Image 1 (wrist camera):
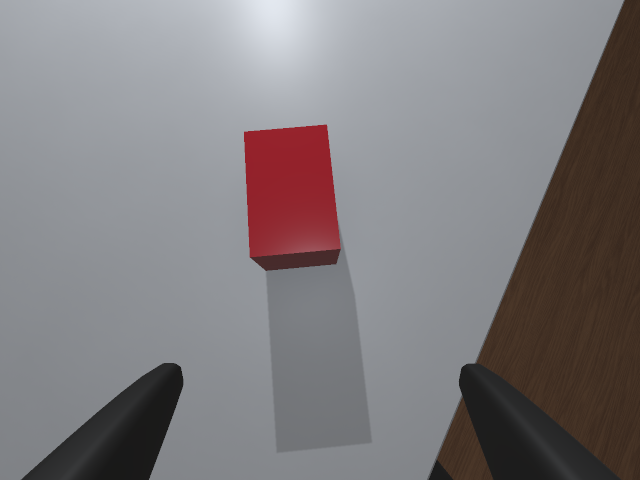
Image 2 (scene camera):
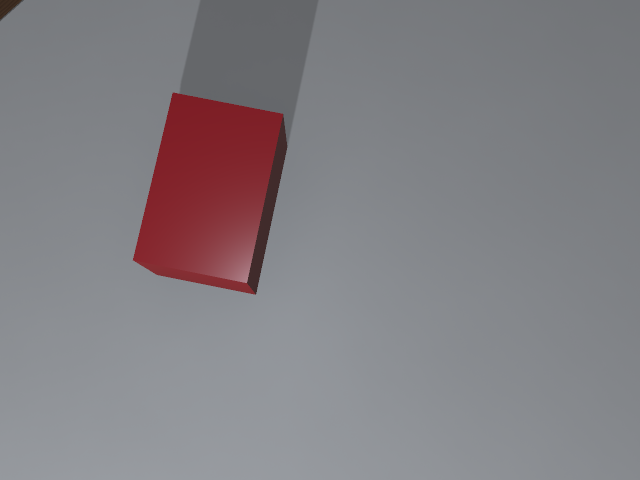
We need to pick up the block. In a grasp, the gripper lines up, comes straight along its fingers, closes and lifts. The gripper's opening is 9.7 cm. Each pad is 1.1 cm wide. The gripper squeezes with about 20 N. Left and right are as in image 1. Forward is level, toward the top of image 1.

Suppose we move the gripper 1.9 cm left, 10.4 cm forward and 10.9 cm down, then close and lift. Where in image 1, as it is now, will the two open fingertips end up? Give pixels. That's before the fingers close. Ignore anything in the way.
[229, 199] and [360, 199]

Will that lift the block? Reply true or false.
true
